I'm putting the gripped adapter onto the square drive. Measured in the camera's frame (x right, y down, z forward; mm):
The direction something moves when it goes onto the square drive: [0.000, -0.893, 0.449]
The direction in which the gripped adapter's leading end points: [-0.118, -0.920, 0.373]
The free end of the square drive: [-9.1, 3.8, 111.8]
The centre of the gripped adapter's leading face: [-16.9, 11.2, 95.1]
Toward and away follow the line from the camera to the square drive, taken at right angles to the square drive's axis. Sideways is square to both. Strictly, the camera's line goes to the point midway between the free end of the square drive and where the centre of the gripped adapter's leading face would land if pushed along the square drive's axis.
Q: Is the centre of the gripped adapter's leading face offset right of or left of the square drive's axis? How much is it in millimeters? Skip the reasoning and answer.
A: 9.3 mm left
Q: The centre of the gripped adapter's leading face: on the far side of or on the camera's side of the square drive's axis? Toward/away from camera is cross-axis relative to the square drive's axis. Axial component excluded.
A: Camera's side
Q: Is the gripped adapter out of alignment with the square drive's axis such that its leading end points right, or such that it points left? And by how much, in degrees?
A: 7° left
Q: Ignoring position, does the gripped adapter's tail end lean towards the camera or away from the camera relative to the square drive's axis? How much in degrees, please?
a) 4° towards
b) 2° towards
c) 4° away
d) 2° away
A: c
